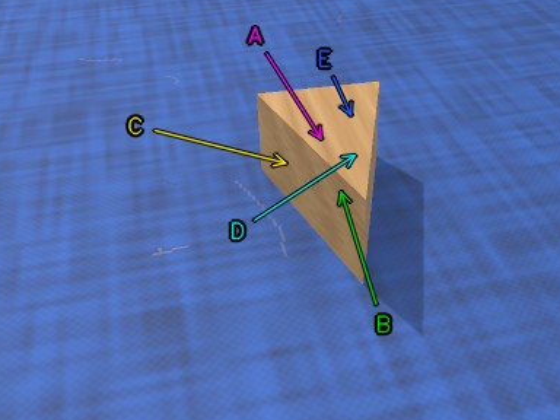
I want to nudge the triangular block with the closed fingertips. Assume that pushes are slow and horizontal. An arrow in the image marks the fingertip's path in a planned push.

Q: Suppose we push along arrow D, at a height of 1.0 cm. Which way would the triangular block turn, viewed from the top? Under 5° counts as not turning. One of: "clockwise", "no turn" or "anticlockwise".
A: anticlockwise
